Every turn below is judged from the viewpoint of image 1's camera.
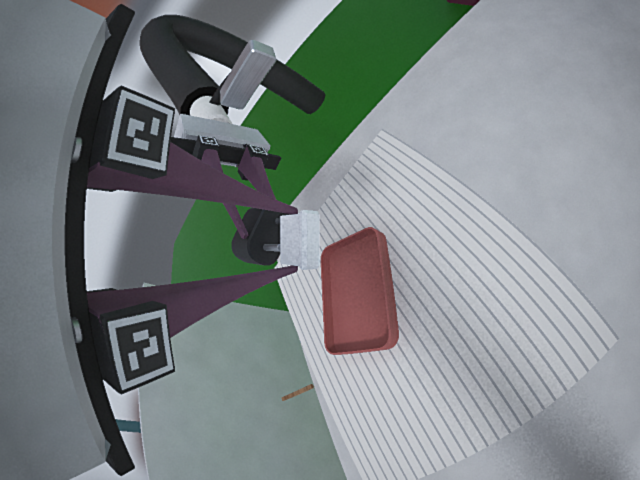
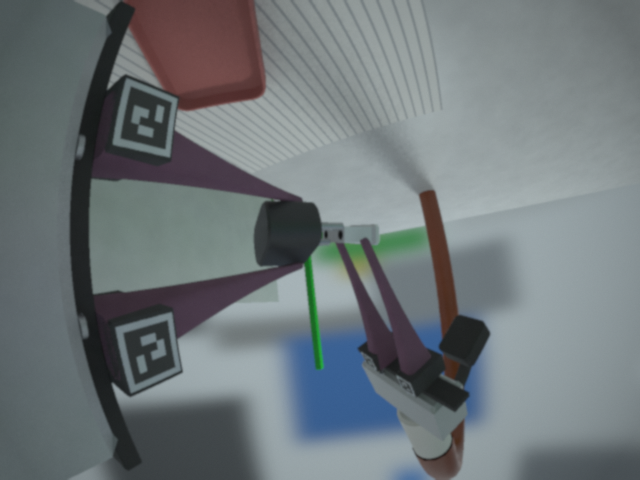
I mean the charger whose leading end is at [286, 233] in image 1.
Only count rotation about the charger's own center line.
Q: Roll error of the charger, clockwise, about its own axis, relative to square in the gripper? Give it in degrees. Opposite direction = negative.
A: 28
